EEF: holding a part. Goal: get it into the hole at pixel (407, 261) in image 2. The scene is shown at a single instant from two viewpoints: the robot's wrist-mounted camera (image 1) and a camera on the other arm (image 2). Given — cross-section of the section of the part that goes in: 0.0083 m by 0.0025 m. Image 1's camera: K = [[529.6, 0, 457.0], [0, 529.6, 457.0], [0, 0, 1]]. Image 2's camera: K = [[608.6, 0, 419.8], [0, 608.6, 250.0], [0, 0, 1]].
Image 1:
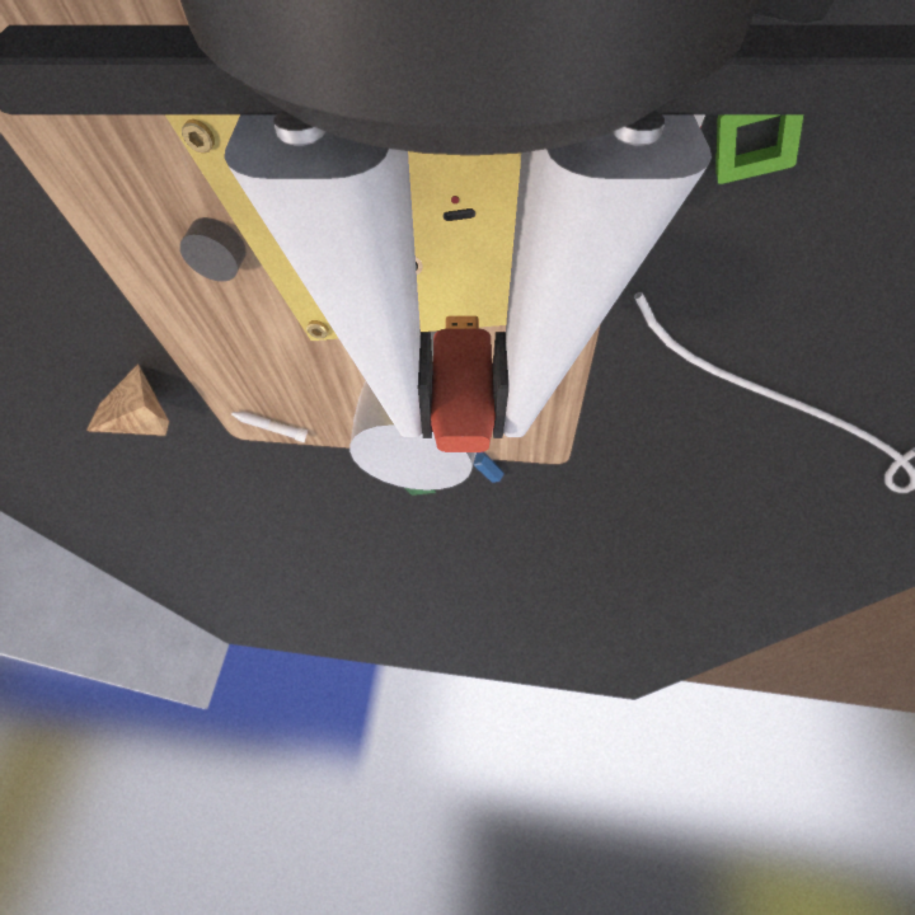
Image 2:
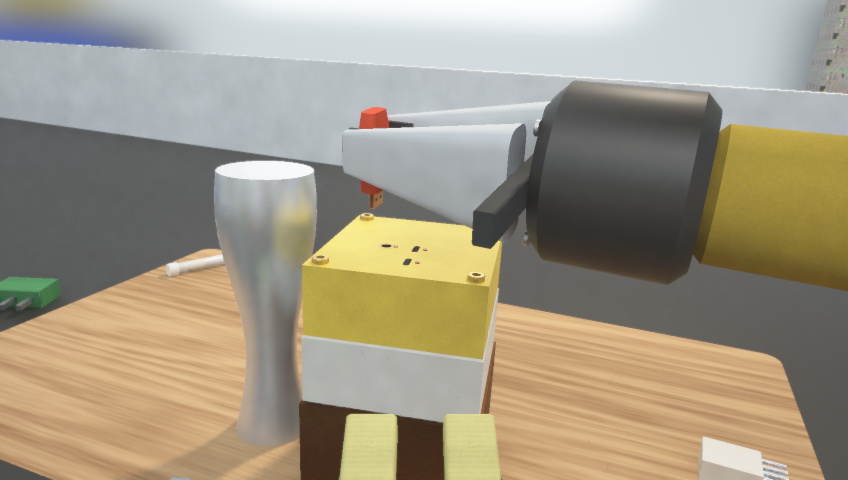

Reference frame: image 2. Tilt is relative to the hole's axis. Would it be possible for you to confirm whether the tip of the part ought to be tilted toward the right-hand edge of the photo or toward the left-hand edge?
It ought to be tilted toward the left-hand edge.

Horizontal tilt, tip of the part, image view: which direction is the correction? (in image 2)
Left

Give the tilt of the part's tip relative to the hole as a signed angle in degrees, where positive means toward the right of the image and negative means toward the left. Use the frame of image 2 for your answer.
+2°

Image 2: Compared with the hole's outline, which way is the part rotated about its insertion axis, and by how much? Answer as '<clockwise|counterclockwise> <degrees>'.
clockwise 13

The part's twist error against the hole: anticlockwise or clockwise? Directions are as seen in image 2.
The twist error is clockwise.

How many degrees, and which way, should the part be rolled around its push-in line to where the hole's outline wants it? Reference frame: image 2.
13° counterclockwise.

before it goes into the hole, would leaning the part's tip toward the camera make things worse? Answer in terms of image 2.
no

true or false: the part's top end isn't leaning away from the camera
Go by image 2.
true

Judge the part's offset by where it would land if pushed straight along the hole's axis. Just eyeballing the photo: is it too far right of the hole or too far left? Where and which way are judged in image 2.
It's too far left.

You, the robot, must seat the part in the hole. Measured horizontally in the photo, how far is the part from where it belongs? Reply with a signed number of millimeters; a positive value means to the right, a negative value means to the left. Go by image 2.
-13 mm

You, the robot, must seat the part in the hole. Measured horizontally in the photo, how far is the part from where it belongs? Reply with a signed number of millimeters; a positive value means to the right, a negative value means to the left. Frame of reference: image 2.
-13 mm

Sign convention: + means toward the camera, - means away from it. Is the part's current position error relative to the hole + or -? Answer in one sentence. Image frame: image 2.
The error is -.
